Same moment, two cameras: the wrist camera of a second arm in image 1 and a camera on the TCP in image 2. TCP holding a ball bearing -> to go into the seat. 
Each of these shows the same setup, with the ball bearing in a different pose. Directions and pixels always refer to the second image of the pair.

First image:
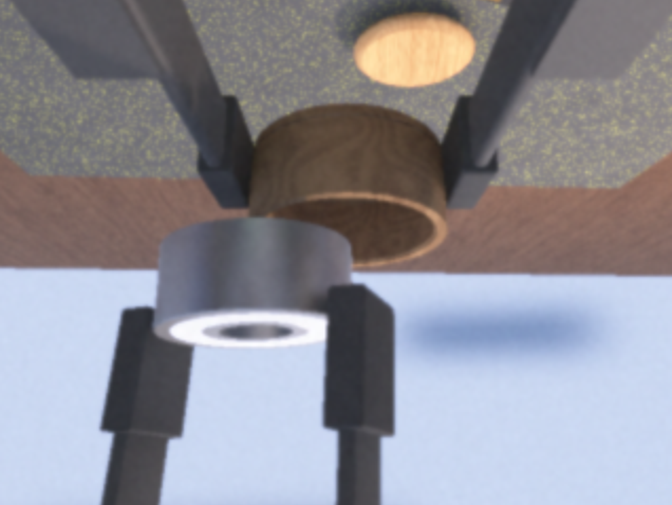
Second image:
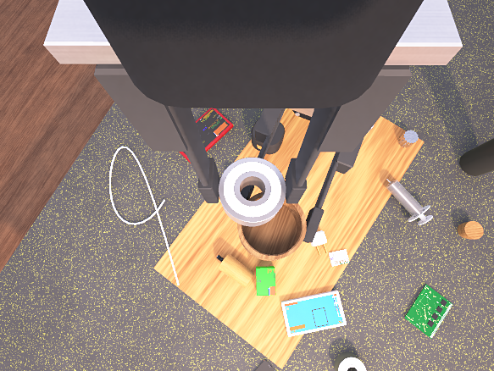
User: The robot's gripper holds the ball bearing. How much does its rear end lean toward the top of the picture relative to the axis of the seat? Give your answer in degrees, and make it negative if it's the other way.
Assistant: -2

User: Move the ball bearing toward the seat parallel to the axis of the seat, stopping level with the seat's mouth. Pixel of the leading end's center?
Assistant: (251, 199)

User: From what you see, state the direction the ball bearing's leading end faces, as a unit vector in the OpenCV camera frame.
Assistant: [-0.04, 0.24, 0.97]

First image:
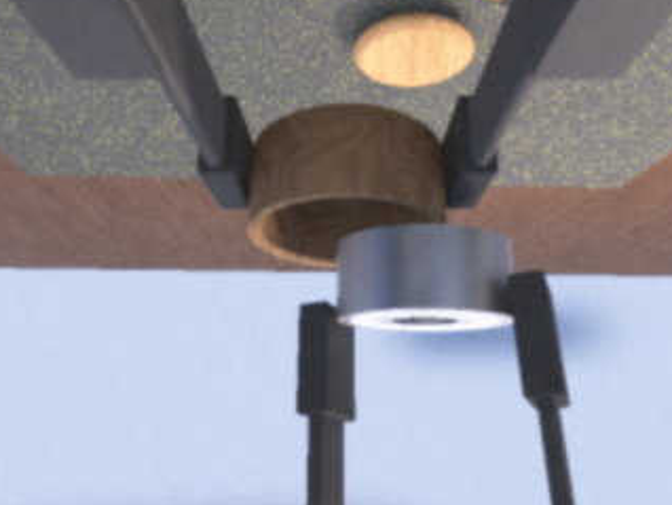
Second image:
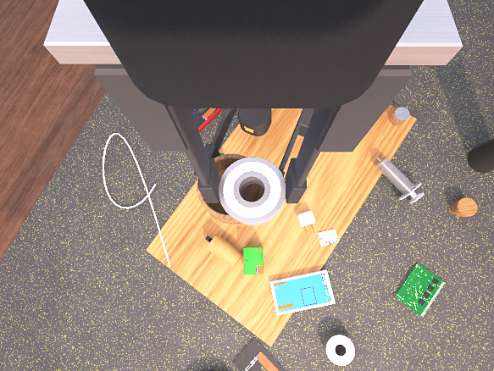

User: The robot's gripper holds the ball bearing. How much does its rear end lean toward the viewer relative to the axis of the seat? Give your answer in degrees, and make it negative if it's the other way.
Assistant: 5

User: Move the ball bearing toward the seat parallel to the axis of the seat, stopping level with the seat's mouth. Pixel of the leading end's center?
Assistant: (254, 195)

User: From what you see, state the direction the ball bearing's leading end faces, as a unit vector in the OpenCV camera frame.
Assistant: [0.09, 0.16, 0.98]

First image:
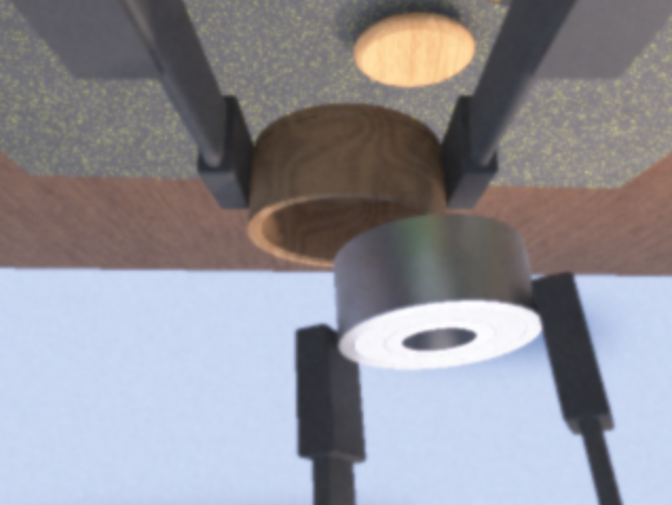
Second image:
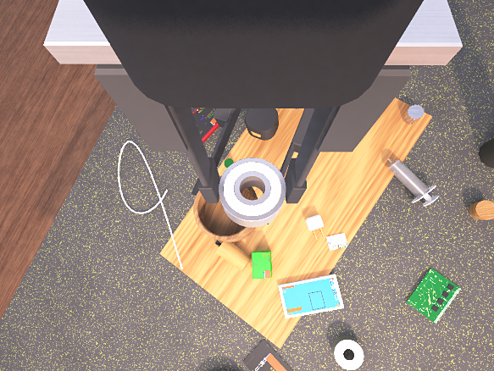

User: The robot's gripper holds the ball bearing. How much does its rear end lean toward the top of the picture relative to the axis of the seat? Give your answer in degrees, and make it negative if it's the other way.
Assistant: 4

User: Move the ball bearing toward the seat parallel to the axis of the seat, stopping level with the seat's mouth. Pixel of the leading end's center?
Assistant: (253, 201)

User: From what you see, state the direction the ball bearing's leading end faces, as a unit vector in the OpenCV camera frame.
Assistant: [0.00, 0.31, 0.95]

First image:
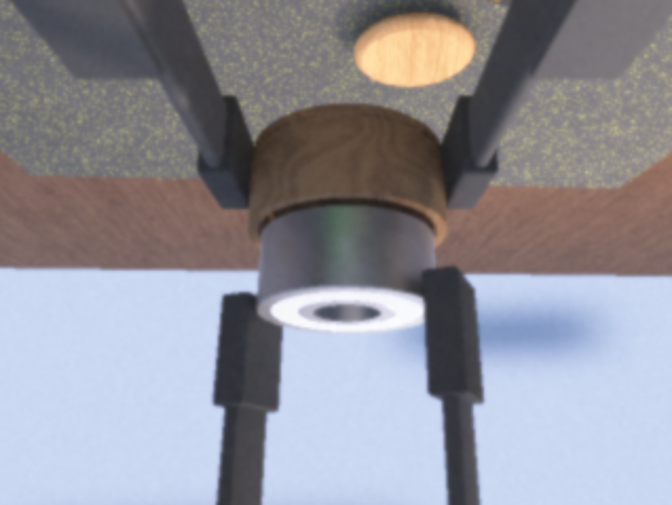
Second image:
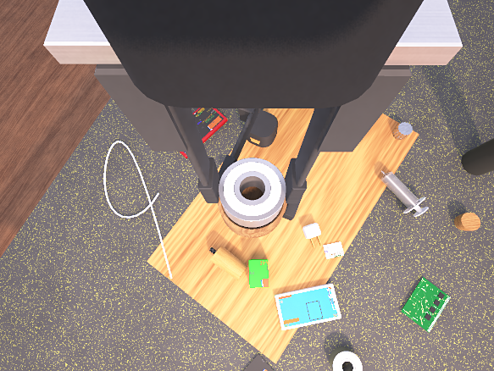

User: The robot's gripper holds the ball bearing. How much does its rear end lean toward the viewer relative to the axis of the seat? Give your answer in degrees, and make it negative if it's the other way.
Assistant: 0

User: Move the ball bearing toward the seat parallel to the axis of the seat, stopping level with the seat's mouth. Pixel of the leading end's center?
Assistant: (252, 198)

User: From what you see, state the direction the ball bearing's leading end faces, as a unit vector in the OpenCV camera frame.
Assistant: [0.00, 0.31, 0.95]

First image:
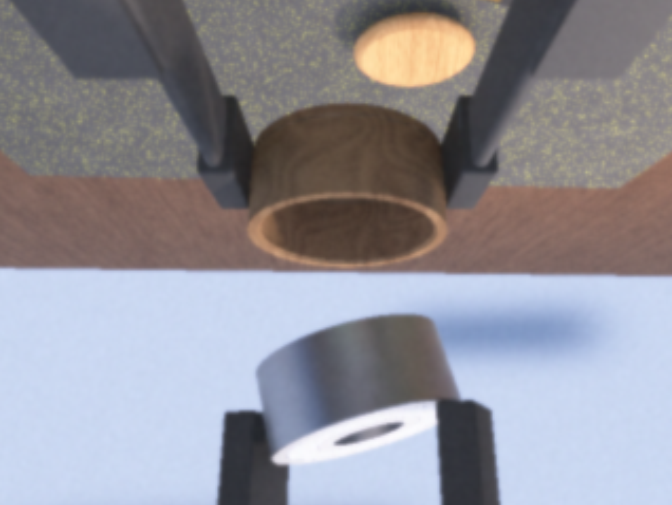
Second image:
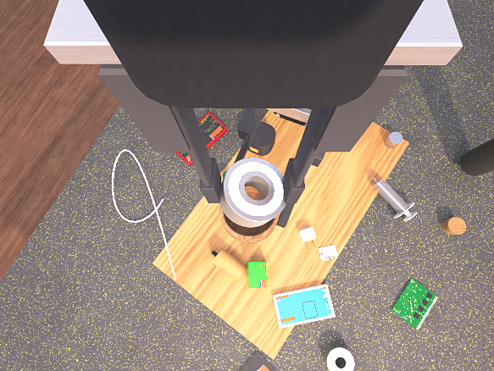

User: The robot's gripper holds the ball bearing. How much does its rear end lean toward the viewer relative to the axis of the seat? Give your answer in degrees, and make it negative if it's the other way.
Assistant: 1

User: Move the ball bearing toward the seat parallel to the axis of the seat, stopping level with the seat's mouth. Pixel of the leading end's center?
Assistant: (249, 208)

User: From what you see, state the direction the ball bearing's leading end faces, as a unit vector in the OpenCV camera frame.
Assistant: [-0.28, 0.29, 0.92]
